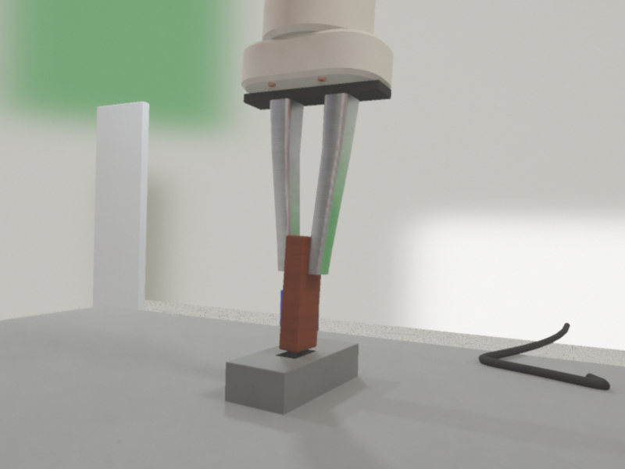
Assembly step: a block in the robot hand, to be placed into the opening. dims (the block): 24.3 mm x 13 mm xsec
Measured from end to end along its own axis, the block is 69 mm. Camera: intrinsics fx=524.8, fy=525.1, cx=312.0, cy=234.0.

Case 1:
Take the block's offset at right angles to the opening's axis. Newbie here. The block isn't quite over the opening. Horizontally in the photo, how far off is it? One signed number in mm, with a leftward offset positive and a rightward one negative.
-1.1 mm

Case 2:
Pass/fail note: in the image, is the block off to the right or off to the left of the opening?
Off to the right

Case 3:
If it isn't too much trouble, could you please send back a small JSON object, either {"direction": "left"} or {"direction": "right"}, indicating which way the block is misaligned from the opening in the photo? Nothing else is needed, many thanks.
{"direction": "right"}

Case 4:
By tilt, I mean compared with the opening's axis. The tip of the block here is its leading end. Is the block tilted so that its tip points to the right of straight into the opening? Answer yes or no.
no

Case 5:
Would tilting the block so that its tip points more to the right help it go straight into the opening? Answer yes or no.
yes

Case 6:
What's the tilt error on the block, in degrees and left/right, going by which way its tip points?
2° left
